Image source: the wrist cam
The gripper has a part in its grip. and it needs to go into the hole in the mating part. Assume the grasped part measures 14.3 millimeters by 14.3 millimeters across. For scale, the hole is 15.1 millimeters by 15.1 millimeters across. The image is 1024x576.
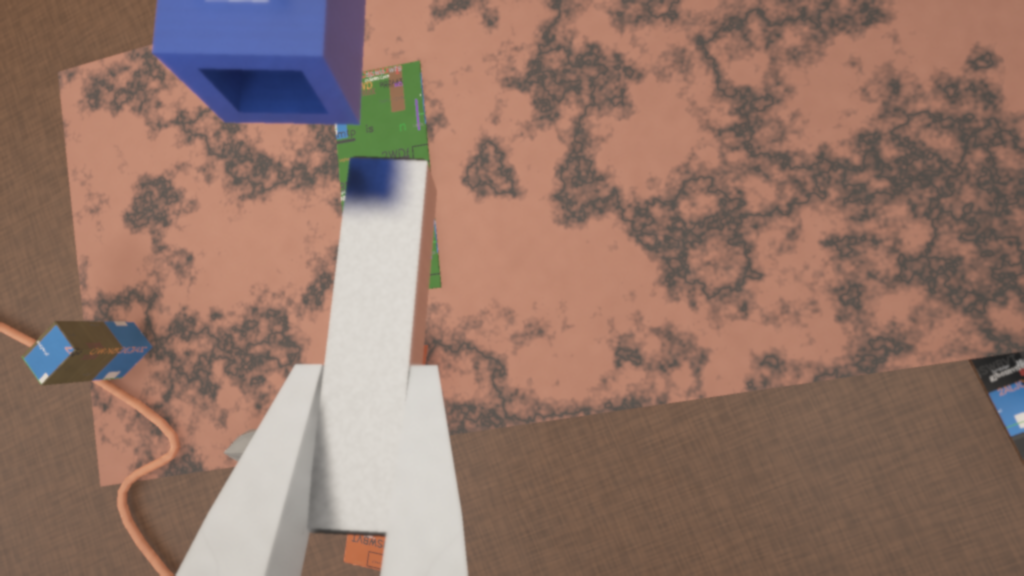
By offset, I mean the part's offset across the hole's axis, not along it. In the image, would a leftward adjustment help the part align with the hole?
Yes
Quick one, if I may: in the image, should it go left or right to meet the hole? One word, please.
left
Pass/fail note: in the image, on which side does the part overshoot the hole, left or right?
Right
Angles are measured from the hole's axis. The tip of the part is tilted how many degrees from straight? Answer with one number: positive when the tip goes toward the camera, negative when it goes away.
-4°
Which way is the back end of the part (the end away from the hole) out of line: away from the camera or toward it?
Toward it
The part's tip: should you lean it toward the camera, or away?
toward
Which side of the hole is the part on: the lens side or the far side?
the far side
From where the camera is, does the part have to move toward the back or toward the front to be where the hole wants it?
front
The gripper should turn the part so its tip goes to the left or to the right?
So the tip goes to the left.
